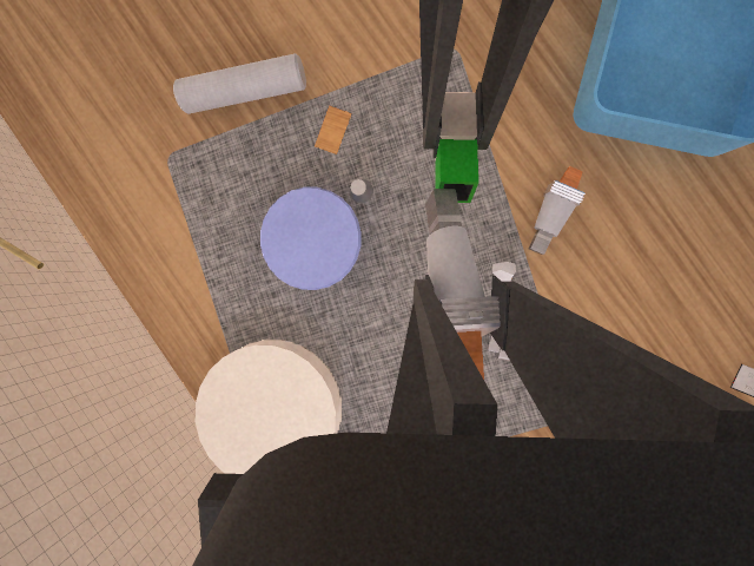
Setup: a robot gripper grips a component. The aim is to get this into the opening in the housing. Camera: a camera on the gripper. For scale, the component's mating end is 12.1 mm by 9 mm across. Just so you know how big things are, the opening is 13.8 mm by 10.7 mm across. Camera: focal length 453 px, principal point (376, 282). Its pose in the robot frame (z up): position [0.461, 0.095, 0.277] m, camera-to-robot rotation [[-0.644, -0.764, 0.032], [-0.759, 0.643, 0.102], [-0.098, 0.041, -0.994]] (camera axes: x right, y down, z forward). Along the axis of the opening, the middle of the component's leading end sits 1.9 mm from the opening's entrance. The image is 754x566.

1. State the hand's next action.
Tilt the component's tail end 7° left, pivoting on its tip. Roll it 11° counterclockwise, as seen from its tail end. Shift the component 6.6 mm right and 1.5 mm away from the camera. Then slide it straight in.
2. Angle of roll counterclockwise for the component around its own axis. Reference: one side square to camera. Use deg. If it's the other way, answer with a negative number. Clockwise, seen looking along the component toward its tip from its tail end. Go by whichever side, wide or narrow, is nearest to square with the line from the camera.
-22
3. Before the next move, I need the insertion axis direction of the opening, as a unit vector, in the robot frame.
[0.73, -0.61, -0.31]
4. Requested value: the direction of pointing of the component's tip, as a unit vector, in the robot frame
[0.80, -0.50, -0.32]
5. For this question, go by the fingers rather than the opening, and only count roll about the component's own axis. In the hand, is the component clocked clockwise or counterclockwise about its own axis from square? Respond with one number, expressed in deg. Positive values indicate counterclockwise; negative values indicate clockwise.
-11
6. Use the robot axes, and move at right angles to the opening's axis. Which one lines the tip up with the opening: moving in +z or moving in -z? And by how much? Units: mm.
1.1 mm -z
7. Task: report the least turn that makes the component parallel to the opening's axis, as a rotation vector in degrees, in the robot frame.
[-2, 1, -7]
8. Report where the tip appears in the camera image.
(439, 196)
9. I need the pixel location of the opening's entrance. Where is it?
(456, 192)
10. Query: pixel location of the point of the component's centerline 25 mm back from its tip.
(449, 253)
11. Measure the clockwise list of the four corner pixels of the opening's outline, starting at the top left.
(445, 184), (472, 184), (466, 200), (441, 200)
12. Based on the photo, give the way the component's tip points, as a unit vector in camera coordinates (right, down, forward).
[-0.10, -0.95, 0.29]
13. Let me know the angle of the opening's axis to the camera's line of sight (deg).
63
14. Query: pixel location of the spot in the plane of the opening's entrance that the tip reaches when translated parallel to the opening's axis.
(439, 191)
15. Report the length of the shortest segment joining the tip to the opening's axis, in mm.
6.7
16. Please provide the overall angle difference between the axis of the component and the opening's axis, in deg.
7
